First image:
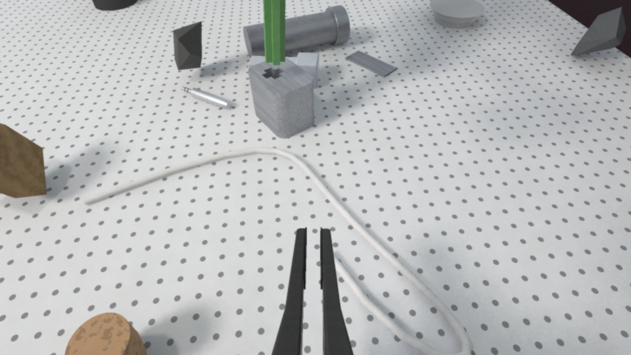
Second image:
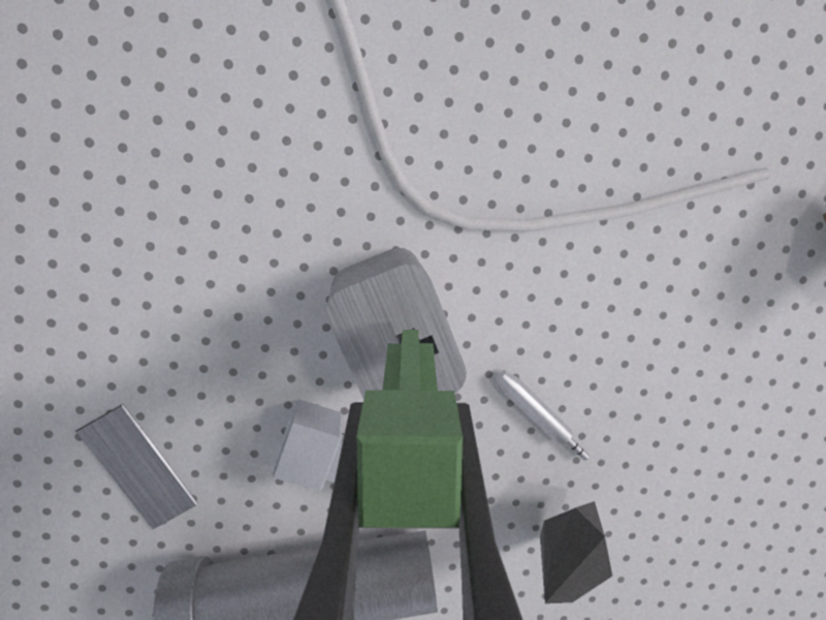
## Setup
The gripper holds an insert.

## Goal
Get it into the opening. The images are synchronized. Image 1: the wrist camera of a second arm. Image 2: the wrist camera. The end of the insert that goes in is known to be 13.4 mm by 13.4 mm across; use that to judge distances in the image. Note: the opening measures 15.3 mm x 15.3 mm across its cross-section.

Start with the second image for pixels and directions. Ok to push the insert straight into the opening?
Not yet. Swing the insert's back end 5.5 degrees to the right, pivoting on its tip. Roll it 22.0 degrees anticlockwise, as seen from its back end. Move the insert 1 mm to the right and 5 mm further from the camera. Then push it straight in.
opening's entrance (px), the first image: [272, 73]
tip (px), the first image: [275, 60]
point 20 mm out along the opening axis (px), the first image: [269, 47]
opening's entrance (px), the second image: [413, 352]
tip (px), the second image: [410, 351]
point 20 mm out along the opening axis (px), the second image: [420, 373]
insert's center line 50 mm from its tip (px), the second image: [409, 426]
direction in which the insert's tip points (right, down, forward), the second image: [0.00, -0.26, 0.96]
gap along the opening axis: 12 mm
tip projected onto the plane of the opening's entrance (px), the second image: [406, 339]
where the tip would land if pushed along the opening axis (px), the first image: [276, 75]
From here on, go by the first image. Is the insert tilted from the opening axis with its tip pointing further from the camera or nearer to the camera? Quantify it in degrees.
nearer, 2.5 degrees
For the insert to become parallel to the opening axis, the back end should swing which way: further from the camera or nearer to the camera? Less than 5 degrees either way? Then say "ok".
ok
